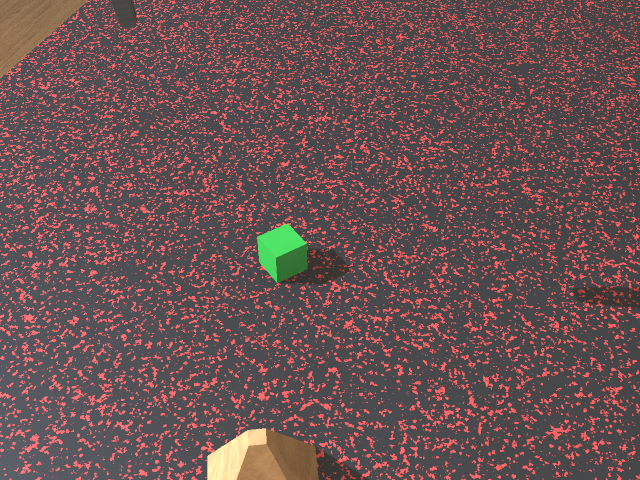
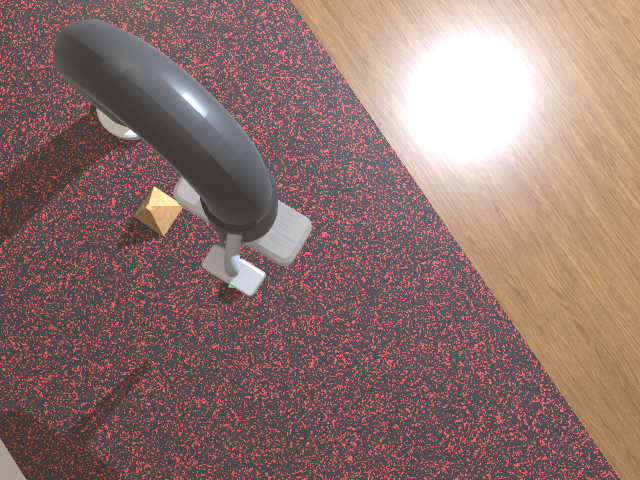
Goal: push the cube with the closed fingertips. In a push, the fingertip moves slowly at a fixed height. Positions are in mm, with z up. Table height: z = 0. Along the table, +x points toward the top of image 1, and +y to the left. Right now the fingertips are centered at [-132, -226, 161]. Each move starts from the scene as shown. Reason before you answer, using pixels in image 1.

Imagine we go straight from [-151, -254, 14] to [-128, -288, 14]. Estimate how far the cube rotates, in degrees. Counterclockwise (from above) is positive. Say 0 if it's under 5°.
Center of mass: [282, 253]
Path: [221, 288] to [284, 258]
Looking along the push, its line passes 8 mm right of the center of mass.
Pushing on the right turns it counterclockwise.
Answer: 29

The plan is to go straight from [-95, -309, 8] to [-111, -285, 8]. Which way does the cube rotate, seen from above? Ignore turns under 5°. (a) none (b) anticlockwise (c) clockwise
Center of mass: [282, 253]
Path: [321, 225] to [280, 244]
Looking along the push, its line passes 9 mm right of the center of mass.
Pushing on the right turns it counterclockwise.
Answer: b

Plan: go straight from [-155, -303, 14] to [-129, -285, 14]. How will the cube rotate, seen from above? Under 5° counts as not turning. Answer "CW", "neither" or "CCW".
Center of mass: [282, 253]
Path: [309, 292] to [279, 258]
Looking along the push, its line passes 6 mm left of the center of mass.
Pushing on the left turns it clockwise.
Answer: CW

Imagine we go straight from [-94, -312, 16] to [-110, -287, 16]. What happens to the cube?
Center of mass: [282, 253]
Path: [326, 215] to [283, 234]
Looking along the push, its line passes 8 mm right of the center of mass.
Pushing on the right turns it counterclockwise.
Answer: It slides, and turns counterclockwise by about 25° (seen from above).

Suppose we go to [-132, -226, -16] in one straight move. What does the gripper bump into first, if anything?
Path of the gripper's tip: [129, 23] to [181, 298]
Height above the table: 161 mm to -16 mm
After 161 mm, a finger hits the table at [172, 281].
Answer: The table
